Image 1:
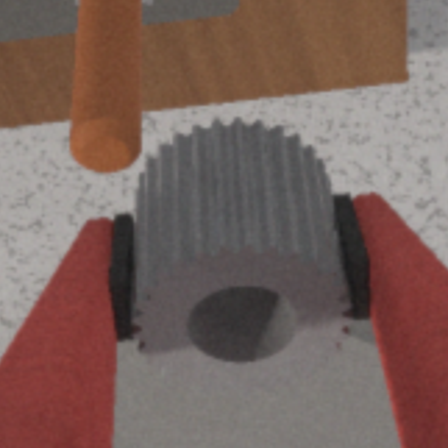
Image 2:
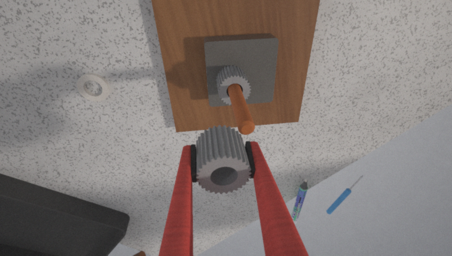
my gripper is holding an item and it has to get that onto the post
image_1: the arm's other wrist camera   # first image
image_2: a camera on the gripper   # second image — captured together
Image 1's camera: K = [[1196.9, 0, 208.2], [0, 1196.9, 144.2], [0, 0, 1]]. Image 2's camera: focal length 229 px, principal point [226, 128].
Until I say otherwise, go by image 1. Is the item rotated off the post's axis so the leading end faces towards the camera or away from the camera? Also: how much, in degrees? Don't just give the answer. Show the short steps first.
Leading end at [233, 195]
20 mm back along its center line: [241, 317]
If it were straight, that would be at [243, 322]
The difference has a component of 5.3 px towards the camera
At about 6.14 px/mm, that's 5.3 / 6.14 = 0.9 mm
Its tail end leans asin(0.9 / 20) = 3° that way, so its leading end points away from the camera
Answer: 3° away
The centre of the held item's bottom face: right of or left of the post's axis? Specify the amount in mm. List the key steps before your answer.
Leading end at [233, 195], post at [105, 154]
Gap along the axis ≈ 10.2 mm
Pushed straight on, it lands at [228, 140]
Its miss has a component of 123.4 px right
Scale that way ≈ 7.88 px/mm
Offset = 123.4 / 7.88 = 15.7 mm
Answer: 15.7 mm right
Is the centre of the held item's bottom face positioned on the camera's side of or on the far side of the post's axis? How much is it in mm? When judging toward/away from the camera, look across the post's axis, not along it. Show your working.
Image 1: leading end at [233, 195], post at [105, 154]
Image 2: leading end at [219, 144], post at [247, 129]
Let g be the gap along the axis, d the offset away from image 1's camera, and s the offset to the right in image 1
s ≈ 15.7 mm
In image 1 it looks 4.3 mm out along the axis: 0.66 g + 0.75 d - 0.06 s = 4.3
In image 2 it looks 2.7 mm out along the axis: 0.59 g - 0.74 d - 0.31 s = 2.7
Solving: g = 10.3 mm, d = -2.0 mm
Answer: 2.0 mm to the camera's side
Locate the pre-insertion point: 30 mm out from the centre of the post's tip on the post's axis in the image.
[99, 337]
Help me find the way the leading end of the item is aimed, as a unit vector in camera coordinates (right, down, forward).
[-0.03, -0.62, 0.78]
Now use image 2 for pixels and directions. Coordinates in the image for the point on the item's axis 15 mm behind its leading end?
[222, 165]
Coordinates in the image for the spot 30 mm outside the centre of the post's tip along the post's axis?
[259, 168]
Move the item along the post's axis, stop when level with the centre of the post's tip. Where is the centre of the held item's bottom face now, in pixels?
[218, 132]
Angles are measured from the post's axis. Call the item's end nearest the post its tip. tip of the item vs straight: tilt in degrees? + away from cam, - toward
-3°
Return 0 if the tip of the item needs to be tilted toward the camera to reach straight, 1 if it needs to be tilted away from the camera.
1
